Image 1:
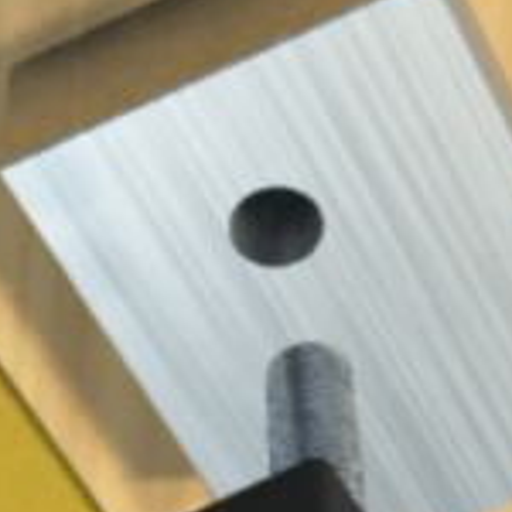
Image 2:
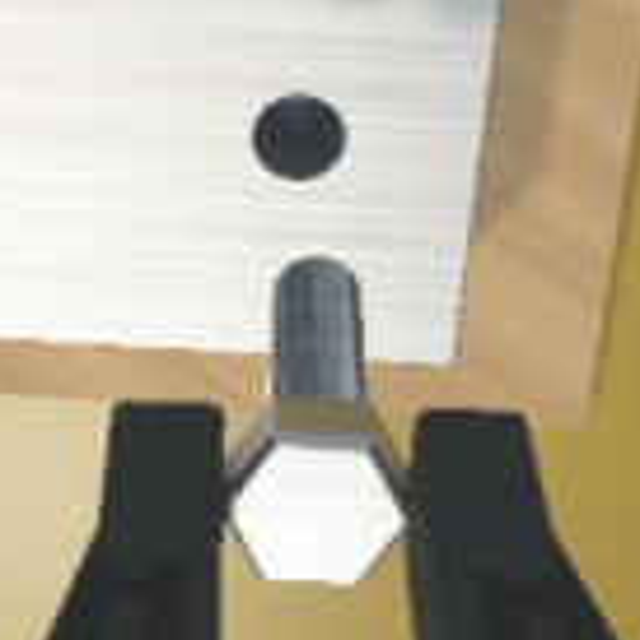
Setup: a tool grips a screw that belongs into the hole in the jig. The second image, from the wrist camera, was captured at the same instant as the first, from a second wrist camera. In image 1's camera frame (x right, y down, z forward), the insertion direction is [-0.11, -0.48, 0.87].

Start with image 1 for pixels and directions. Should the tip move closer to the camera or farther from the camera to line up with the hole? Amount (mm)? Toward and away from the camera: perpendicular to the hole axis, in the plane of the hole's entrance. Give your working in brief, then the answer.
Image 1: tip at (310, 374), hole at (276, 227)
Image 2: tip at (316, 293), hole at (298, 137)
Let g be the gap along the axis, d the offset away from image 1's camera, and s the offset to the right in image 1
s ≈ 2.0 mm
In image 1 it looks 13.1 mm out along the axis: 0.53 g + 0.85 d - 0.01 s = 13.1
In image 2 it looks 13.7 mm out along the axis: 0.4 g - 0.45 d + 0.8 s = 13.7
Solving: g = 28.0 mm, d = -2.0 mm
Final answer: 2.0 mm farther

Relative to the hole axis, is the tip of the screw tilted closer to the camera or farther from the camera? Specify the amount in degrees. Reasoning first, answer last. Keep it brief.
Tip at (310, 374)
10 mm back along its center line: (315, 449)
If it were straight, that would be at (316, 445)
The difference has a component of 3.7 px farther from the camera
At about 9.56 px/mm, that's 3.7 / 9.56 = 0.4 mm
Its rear end leans asin(0.4 / 10) = 2° that way, so its tip points closer to the camera
Final answer: 2° closer

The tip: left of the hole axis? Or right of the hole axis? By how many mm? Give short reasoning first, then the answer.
Tip at (310, 374), hole at (276, 227)
Gap along the axis ≈ 27.9 mm
Pushed straight in, it lands at (295, 208)
Its miss has a component of 20.4 px right
Scale that way ≈ 10.13 px/mm
Offset = 20.4 / 10.13 = 2.0 mm
Final answer: 2.0 mm right

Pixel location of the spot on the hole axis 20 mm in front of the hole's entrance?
(284, 343)

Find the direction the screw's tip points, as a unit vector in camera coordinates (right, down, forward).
[-0.10, -0.52, 0.85]

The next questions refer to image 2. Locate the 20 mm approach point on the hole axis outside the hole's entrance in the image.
(303, 226)

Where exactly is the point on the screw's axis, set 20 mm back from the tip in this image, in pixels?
(316, 408)

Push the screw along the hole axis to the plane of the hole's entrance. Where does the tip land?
(308, 162)
